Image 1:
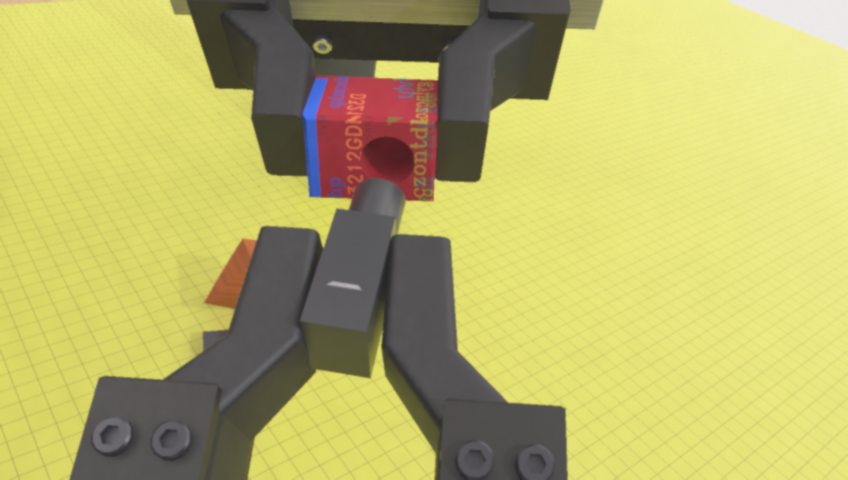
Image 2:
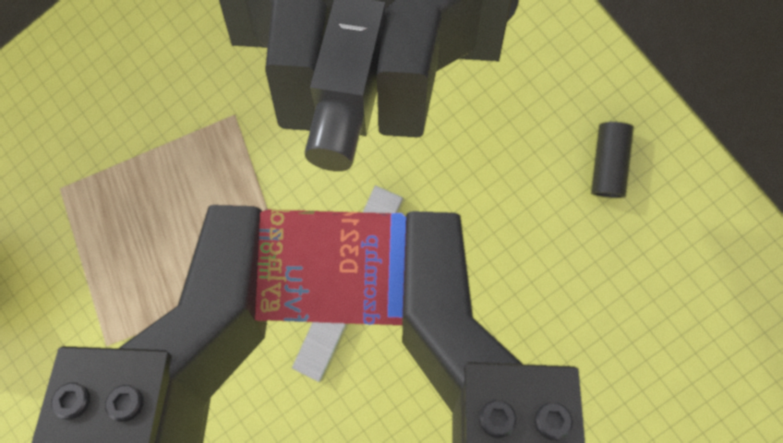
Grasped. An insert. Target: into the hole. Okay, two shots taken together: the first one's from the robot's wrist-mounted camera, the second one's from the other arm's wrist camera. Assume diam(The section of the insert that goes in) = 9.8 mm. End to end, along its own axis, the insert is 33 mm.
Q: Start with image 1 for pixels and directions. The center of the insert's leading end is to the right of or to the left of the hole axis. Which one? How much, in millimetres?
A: Left, 0.5 mm
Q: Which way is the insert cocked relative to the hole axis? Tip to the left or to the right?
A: Right
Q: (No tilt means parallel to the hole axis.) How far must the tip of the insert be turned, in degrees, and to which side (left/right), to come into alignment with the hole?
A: 6 degrees, left
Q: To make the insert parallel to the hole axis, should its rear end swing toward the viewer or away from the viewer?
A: Toward
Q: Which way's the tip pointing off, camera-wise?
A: Toward the camera.
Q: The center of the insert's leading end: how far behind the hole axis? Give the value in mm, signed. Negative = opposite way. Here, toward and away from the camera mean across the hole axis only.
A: 1.3
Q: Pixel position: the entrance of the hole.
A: [387, 161]
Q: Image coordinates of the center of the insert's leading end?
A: [380, 195]
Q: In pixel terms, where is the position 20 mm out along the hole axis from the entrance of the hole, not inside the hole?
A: [380, 217]
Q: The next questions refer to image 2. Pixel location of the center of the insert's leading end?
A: [328, 160]
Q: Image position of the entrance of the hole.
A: [321, 214]
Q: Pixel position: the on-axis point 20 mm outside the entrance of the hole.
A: [325, 112]
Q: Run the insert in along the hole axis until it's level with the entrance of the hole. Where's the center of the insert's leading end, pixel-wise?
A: [325, 215]
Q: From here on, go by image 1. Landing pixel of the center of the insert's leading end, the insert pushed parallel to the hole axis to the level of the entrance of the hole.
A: [384, 166]
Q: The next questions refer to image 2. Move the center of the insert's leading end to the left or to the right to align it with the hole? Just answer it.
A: Left
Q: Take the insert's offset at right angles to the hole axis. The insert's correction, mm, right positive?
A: -0.8 mm
